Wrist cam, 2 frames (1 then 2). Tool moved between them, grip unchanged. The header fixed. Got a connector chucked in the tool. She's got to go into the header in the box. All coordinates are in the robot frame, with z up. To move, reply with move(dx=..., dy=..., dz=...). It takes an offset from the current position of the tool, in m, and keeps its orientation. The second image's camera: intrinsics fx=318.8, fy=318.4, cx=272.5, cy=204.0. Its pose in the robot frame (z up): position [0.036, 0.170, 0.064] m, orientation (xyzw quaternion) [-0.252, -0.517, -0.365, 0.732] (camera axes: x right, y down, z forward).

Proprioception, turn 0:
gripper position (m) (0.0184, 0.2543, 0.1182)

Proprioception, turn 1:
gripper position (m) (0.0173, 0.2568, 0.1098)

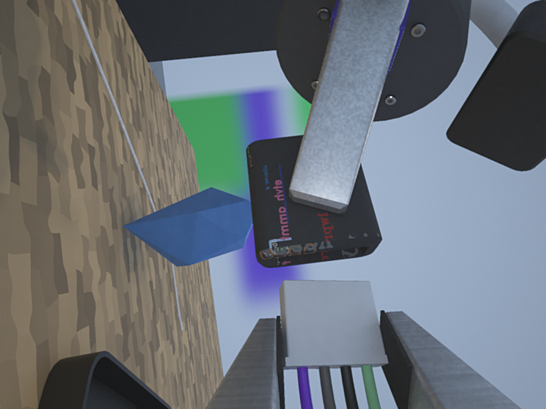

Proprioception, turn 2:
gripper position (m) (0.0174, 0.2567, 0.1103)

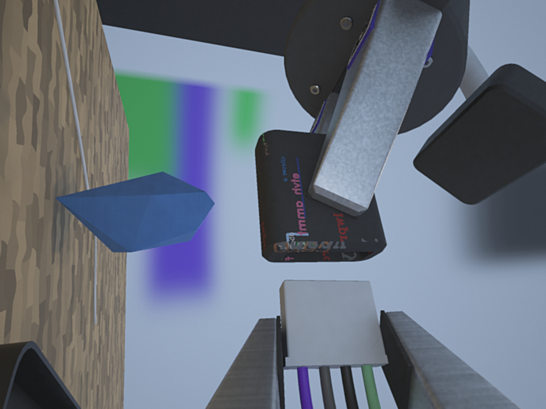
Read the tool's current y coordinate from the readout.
0.2567 m

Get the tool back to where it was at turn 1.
move(dx=-0.0001, dy=0.0001, dz=-0.0005)

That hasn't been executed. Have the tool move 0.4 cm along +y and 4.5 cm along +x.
move(dx=0.0450, dy=0.0040, dz=0.0000)
